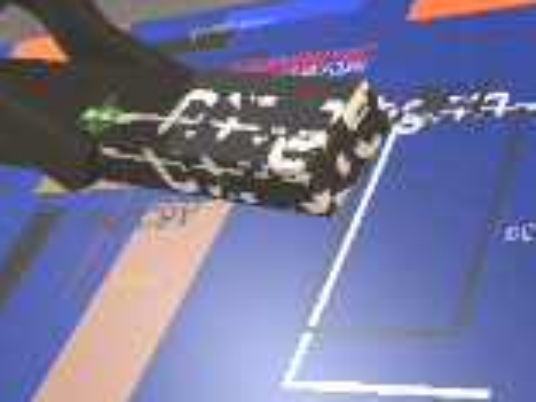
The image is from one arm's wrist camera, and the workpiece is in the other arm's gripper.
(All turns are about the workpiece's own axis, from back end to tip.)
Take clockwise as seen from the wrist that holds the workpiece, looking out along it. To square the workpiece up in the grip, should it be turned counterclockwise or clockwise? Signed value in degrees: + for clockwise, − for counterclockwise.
-19

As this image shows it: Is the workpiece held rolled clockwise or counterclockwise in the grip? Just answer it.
counterclockwise

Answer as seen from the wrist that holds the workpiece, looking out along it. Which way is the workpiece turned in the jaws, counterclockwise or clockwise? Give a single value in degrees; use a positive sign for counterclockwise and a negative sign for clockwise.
-19
